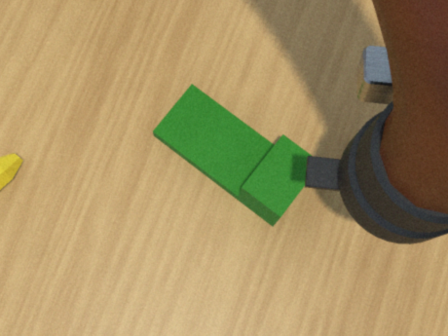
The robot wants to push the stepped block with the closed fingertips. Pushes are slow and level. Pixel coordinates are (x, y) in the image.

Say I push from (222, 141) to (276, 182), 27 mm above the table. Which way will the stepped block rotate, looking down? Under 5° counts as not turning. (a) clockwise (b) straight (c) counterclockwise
b
